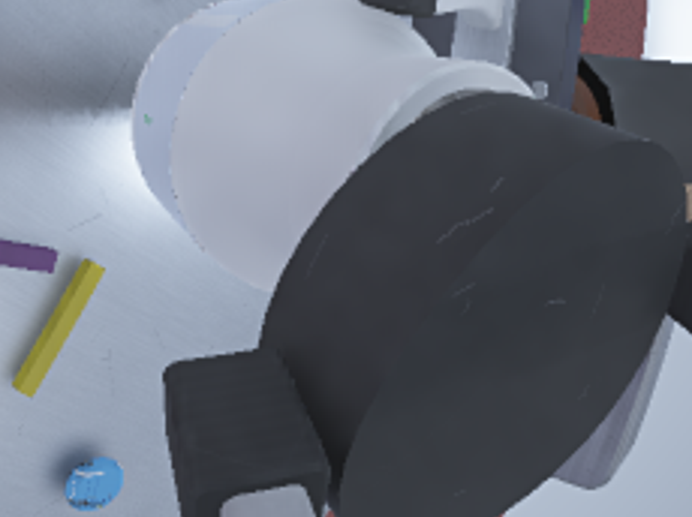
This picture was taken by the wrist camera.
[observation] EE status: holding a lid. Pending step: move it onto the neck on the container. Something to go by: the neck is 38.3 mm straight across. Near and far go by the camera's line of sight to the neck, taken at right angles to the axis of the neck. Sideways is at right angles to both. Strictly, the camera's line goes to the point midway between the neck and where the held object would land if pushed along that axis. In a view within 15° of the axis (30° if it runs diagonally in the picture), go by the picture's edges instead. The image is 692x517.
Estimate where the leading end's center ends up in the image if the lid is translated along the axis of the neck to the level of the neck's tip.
[369, 250]

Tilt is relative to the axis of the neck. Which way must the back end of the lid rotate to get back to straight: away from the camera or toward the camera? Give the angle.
Toward the camera, 7°

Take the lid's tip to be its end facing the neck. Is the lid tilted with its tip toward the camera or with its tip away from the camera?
It's tilted 7° with its tip toward the camera.

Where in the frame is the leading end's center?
[443, 293]

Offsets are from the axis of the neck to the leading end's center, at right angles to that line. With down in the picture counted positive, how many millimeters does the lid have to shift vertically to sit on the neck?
-10.4 mm

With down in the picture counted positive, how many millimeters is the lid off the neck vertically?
10.4 mm

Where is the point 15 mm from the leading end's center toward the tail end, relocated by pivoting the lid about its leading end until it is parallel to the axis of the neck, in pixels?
[538, 348]

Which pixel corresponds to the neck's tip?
[463, 204]

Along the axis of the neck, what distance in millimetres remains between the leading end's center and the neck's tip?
15.4 mm

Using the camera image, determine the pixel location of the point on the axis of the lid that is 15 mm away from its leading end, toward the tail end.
[538, 366]

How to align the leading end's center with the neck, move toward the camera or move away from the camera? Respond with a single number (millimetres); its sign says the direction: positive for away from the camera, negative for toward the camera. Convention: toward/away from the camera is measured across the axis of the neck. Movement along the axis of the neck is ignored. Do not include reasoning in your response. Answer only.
11.3

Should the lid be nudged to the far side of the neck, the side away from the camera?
Yes

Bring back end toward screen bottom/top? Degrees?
Toward screen top, 6°
